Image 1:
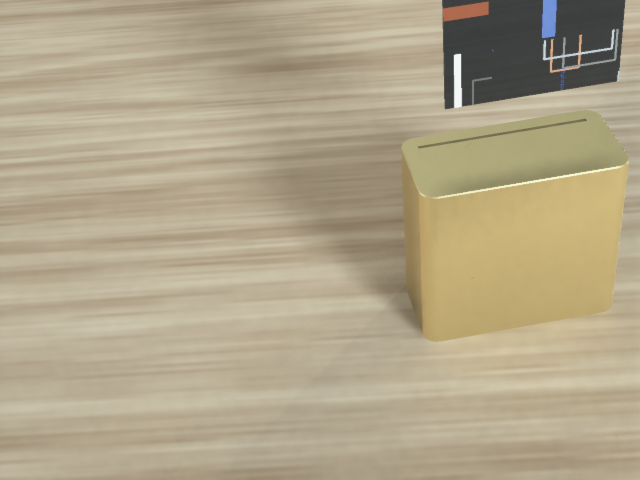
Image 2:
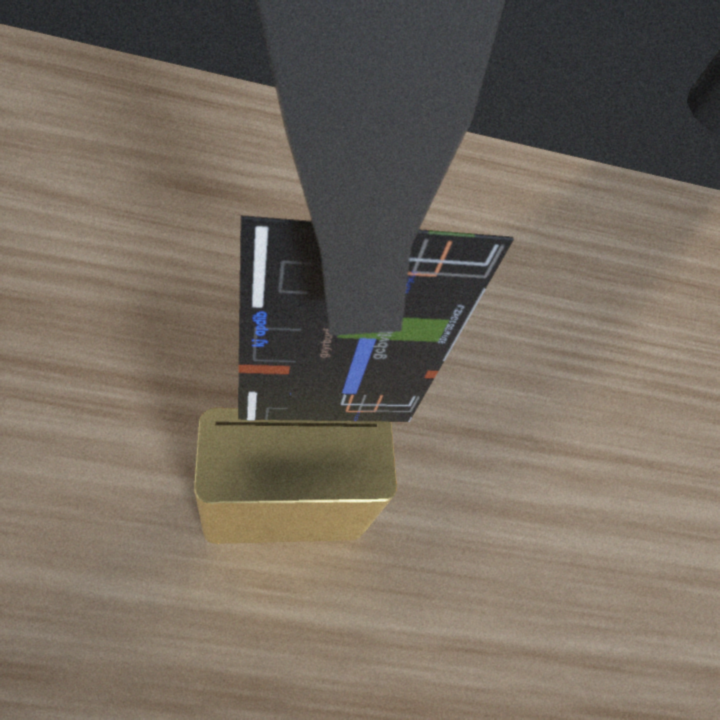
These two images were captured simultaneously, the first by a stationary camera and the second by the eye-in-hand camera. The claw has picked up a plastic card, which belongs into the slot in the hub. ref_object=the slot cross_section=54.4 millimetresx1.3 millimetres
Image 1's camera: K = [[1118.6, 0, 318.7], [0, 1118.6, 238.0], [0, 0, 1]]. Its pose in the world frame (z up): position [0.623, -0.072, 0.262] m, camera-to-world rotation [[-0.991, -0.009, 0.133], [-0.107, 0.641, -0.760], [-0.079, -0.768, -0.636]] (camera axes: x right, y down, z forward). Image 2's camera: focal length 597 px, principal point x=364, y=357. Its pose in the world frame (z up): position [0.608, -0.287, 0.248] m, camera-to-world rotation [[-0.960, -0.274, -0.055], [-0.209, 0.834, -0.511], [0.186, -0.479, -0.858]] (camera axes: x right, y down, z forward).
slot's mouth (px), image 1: x=502, y=133
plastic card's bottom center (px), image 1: x=531, y=94
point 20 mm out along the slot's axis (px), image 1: x=504, y=78
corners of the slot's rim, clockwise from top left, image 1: x=420, y=145, x=582, y=119, x=583, y=121, x=421, y=148
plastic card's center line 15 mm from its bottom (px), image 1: x=533, y=50
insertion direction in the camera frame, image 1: [0.08, 0.77, 0.64]
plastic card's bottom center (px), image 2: x=325, y=419
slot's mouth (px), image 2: x=298, y=424
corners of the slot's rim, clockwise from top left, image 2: x=218, y=421, x=373, y=423, x=374, y=427, x=218, y=425
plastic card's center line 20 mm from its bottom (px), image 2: x=335, y=389
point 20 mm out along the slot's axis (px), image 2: x=304, y=399
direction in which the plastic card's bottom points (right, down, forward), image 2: [-0.18, 0.52, 0.83]
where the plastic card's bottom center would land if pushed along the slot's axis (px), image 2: x=319, y=438
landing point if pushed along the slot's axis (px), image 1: x=529, y=138

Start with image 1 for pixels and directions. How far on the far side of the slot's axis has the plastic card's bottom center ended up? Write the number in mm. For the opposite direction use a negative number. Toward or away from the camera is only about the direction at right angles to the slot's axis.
-2.3

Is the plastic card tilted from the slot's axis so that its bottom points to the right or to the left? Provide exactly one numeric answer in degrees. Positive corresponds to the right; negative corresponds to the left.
1

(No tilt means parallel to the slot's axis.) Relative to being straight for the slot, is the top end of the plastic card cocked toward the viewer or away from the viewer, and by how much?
Away from the viewer, 3°

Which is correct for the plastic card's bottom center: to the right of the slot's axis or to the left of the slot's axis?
right

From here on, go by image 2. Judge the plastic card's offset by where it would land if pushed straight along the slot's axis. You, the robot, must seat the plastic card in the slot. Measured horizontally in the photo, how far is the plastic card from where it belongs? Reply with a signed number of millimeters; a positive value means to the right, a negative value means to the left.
+8.3 mm

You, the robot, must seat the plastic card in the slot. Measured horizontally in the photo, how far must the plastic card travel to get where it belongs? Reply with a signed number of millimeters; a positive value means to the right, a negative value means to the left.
-8.3 mm

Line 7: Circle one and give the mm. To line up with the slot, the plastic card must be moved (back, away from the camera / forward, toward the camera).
Back, away from the camera, 2.8 mm

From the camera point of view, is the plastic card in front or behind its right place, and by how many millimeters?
In front, 2.8 mm
